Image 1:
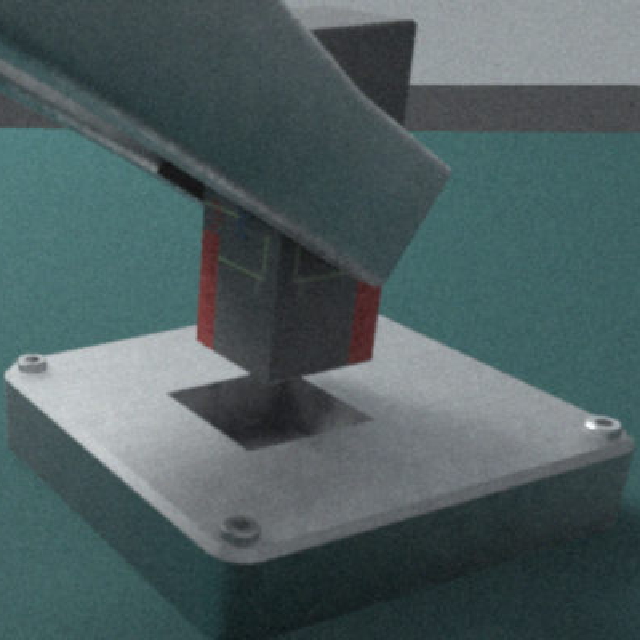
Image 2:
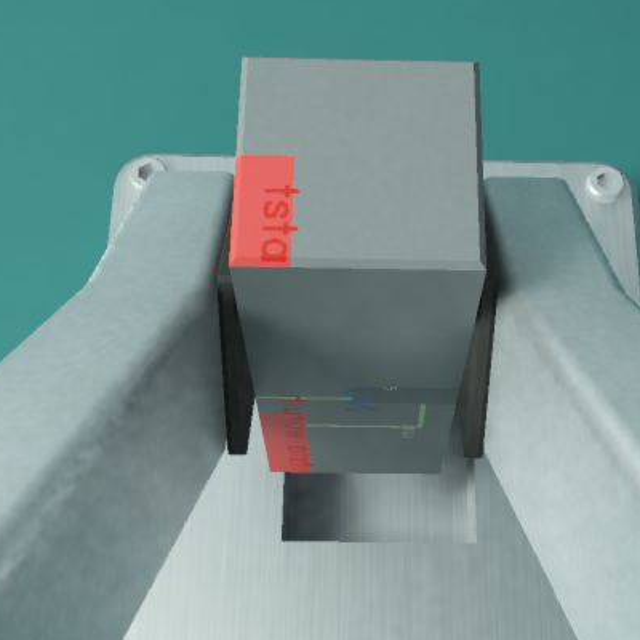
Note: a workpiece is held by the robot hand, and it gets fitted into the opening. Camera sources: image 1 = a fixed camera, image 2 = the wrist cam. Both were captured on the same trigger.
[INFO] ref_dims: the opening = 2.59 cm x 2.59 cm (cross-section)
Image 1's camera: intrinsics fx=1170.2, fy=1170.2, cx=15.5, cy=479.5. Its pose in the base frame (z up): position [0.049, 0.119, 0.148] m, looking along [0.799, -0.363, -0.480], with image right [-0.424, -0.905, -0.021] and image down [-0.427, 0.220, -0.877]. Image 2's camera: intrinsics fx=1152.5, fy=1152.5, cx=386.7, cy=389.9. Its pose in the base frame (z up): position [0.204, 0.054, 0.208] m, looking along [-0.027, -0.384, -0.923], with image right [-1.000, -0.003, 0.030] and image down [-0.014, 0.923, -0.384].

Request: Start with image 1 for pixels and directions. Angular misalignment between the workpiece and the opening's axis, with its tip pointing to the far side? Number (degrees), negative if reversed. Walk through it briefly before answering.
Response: If it were straight, the workpiece would be seen about 68° from end-on
It's seen about 68° from end-on
Its top leans 68 - 68 = 0°
=> 0
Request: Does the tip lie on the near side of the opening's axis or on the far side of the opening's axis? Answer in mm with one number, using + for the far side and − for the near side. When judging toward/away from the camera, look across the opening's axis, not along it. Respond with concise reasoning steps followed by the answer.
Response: Image 1: tip at [281, 352], opening at [267, 406]
Image 2: tip at [356, 396], opening at [379, 450]
Let g be the gap along the axis, d the offset away from image 1's camera, and s the offset to the right in image 1
s ≈ 1.6 mm
In image 1 it looks 9.6 mm out along the axis: 0.91 g + 0.42 d = 9.6
In image 2 it looks -3.6 mm across the axis (right is positive): -0.82 d + 0.57 s = -3.6
Solving: g = 8.0 mm, d = 5.5 mm
=> 5.5
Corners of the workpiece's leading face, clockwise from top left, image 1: [200, 343], [293, 324], [366, 362], [268, 384]
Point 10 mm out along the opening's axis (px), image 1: [272, 353]
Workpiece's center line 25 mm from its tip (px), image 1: [295, 213]
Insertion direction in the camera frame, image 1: [0.02, 0.88, 0.48]
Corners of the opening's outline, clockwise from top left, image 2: [288, 362], [471, 365], [476, 543], [281, 541]
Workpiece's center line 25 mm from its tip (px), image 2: [357, 311]
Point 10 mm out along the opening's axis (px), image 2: [381, 424]
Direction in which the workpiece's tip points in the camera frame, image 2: [-0.03, 0.38, 0.92]
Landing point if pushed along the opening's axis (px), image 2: [356, 418]
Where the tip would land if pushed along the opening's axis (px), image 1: [277, 394]
